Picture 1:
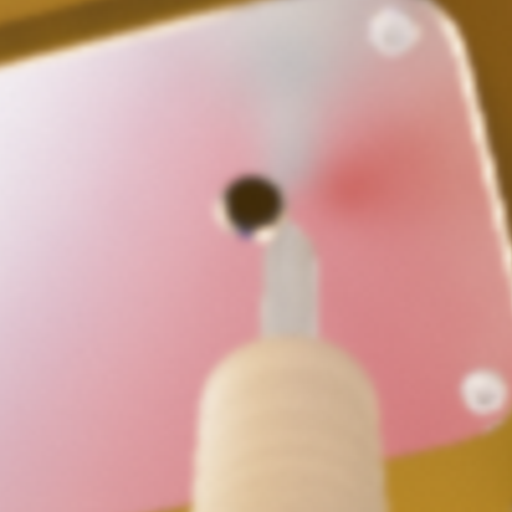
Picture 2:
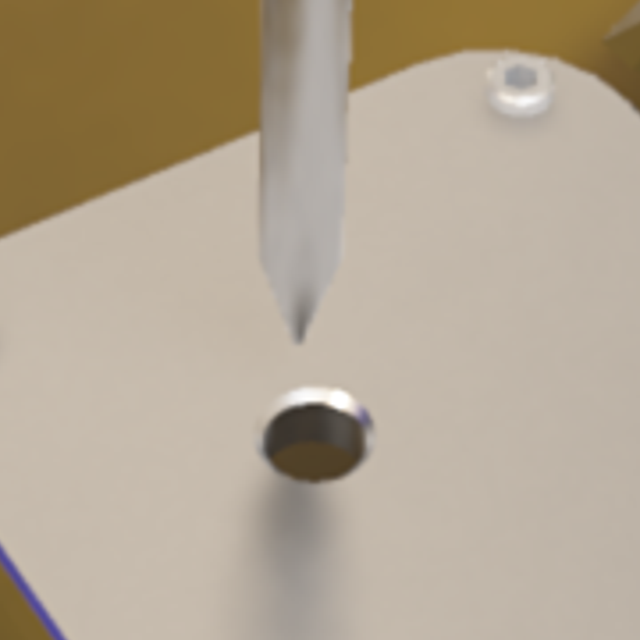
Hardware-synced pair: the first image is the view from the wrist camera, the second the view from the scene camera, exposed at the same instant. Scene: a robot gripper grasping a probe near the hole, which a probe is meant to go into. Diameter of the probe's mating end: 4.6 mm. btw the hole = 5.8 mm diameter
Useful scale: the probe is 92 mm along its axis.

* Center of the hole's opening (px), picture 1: [252, 207]
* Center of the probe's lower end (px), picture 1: [289, 223]
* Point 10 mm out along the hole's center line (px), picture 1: [250, 251]
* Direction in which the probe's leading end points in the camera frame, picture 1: [0.00, -0.46, 0.89]
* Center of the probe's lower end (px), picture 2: [297, 340]
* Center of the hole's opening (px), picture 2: [314, 435]
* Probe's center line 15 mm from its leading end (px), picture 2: [302, 145]
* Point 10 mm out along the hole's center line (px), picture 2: [318, 309]
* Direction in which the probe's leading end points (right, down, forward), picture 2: [-0.04, 0.80, 0.60]
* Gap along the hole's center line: 4.0 mm
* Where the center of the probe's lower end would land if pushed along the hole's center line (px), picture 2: [296, 389]
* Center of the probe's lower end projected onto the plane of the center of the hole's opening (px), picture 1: [289, 206]

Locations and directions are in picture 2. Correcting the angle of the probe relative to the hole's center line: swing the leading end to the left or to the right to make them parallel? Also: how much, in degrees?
0°

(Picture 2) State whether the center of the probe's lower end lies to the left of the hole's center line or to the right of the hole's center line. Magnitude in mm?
1.1 mm left

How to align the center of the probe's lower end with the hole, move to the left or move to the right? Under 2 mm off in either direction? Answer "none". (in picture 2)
none

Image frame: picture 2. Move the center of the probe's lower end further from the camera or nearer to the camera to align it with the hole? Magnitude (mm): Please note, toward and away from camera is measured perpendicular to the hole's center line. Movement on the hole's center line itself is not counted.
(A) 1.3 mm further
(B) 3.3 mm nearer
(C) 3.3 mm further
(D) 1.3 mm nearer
B

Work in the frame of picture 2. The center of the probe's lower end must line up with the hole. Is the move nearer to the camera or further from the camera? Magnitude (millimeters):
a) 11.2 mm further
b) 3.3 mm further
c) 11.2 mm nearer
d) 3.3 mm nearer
d

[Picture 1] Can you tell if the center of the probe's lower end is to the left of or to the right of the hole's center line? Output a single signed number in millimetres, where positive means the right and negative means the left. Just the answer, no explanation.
3.4

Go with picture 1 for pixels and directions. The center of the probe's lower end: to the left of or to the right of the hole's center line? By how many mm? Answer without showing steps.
3.4 mm right
